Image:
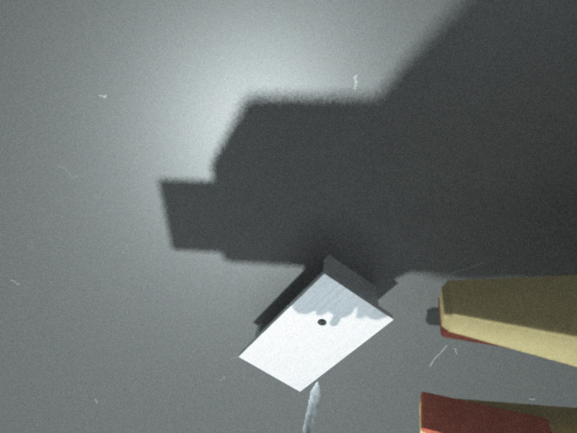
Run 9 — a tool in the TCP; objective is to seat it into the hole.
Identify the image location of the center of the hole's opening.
(322, 322)
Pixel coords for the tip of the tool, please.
(317, 381)
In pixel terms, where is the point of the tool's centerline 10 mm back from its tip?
(312, 410)
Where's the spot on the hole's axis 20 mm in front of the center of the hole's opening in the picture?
(320, 373)
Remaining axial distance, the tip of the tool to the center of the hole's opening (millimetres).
19 mm
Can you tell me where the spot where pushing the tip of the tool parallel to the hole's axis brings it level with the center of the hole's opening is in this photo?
(319, 331)
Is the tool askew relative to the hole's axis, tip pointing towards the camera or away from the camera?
away
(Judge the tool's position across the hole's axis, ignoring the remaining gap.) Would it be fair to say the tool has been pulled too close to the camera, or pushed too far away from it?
pushed
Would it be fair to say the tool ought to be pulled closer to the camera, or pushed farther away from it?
pulled
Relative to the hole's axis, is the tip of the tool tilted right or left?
right
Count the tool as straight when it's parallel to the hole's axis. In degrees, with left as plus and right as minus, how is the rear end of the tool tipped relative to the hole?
+7°
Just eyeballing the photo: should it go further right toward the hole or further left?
It should go further right.
